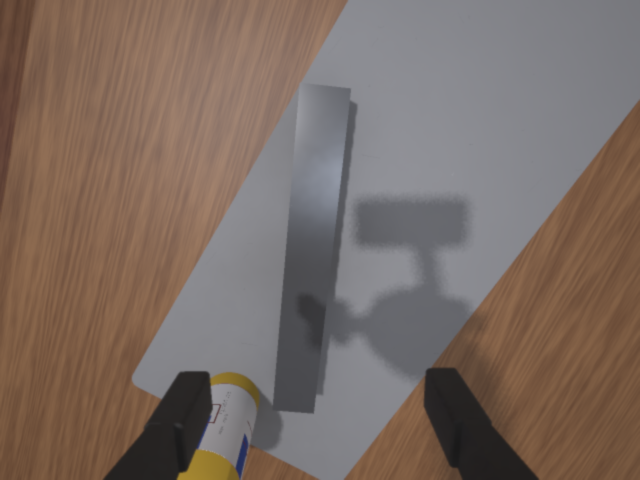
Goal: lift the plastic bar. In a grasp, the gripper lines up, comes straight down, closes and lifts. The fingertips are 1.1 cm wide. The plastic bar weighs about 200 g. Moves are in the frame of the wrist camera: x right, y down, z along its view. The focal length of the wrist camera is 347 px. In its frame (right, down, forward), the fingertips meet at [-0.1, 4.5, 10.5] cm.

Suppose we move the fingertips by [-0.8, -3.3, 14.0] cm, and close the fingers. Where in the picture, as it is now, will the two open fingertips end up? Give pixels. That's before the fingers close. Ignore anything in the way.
[262, 257] and [352, 256]

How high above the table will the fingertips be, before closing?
1.6 cm

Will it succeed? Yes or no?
Yes

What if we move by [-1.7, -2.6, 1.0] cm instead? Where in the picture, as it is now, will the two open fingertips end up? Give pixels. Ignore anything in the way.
[169, 299] and [363, 297]

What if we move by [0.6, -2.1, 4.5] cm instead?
[259, 297] and [407, 295]
